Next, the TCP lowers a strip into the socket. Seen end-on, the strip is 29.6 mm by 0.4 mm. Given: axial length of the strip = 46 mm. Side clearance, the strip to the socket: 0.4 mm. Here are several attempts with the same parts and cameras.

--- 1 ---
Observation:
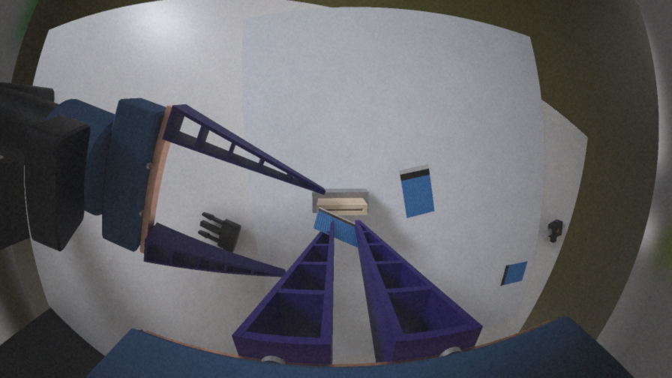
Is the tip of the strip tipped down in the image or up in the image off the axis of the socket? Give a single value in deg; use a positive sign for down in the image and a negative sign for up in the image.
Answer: 0
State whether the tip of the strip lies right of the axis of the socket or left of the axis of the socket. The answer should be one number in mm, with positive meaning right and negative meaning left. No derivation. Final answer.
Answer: -2.9
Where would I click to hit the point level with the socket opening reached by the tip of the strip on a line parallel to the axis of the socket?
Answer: x=338, y=212

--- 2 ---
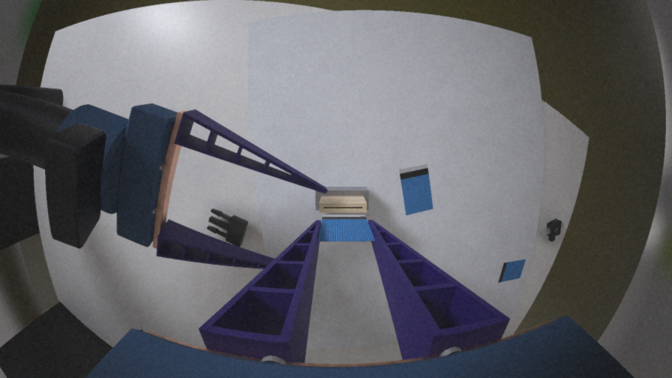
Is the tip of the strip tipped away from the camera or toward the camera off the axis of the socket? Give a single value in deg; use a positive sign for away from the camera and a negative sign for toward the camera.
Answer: 0
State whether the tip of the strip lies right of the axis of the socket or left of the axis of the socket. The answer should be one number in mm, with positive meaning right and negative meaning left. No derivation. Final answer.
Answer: 0.0
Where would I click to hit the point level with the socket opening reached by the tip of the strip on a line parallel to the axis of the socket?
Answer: x=343, y=207

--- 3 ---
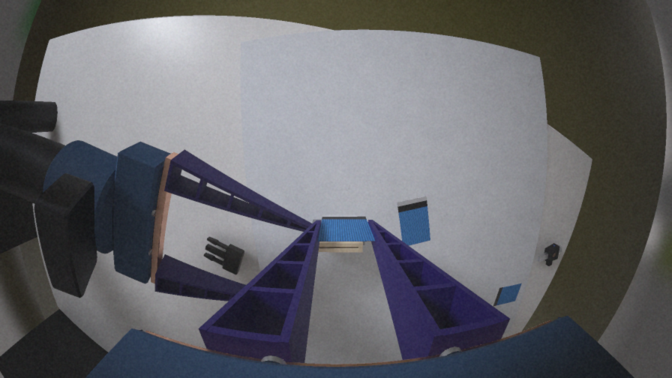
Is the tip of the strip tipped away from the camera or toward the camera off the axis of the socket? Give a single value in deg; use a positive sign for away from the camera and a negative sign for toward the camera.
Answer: 0
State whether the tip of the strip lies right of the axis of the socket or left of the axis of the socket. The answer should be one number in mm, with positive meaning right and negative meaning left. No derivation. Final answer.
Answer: 5.0
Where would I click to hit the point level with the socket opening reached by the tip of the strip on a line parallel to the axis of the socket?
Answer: x=343, y=211

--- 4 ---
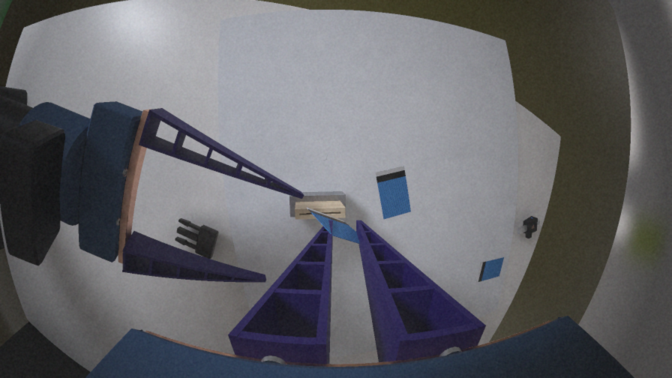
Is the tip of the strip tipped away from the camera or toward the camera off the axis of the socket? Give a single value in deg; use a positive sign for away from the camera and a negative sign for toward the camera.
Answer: -9
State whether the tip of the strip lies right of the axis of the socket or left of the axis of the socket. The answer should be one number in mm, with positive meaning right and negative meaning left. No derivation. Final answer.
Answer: 3.2
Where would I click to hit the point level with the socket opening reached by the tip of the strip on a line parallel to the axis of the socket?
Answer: x=324, y=211
